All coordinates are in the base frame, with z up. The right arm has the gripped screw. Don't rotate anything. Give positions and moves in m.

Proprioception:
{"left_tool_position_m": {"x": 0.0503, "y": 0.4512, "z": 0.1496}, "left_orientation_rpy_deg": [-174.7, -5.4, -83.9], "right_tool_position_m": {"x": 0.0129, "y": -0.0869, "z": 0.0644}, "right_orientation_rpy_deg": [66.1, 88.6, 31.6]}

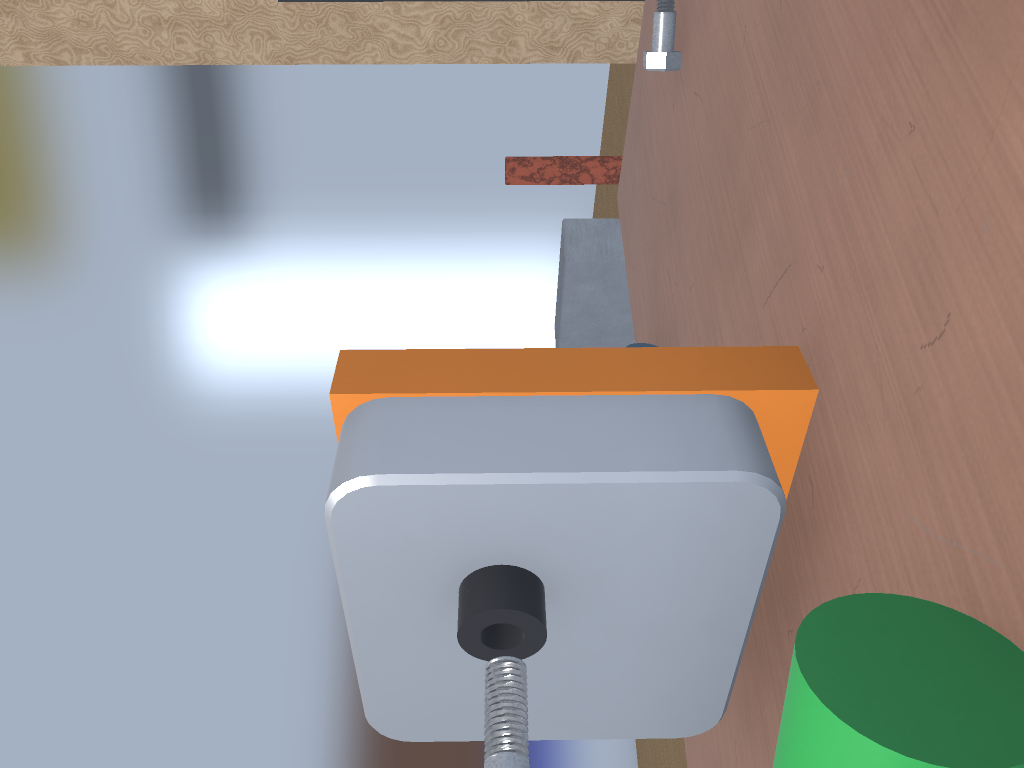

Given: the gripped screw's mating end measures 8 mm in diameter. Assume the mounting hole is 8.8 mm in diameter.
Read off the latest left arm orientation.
[-174.7, -5.4, -83.9]
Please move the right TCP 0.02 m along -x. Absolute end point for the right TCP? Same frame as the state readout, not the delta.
{"x": -0.0071, "y": -0.0869, "z": 0.0644}
